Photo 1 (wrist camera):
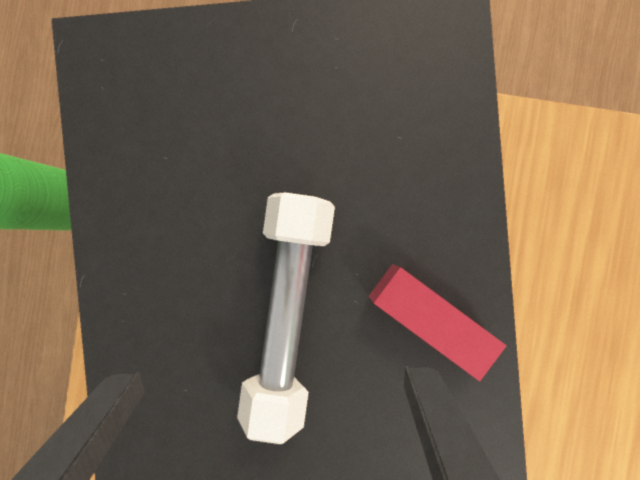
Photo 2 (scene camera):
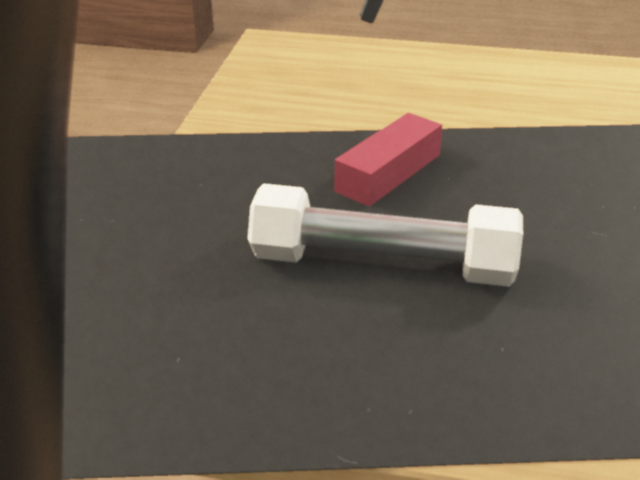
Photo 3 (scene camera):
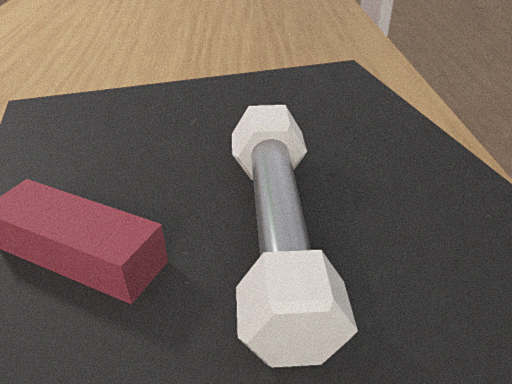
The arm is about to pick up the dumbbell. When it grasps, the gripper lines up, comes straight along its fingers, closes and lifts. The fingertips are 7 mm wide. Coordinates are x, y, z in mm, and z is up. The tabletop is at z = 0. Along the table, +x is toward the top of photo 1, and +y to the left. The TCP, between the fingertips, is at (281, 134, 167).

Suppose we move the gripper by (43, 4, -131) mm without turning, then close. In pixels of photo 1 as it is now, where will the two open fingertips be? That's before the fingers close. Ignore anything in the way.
(244, 228) and (348, 225)

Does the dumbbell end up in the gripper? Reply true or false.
false
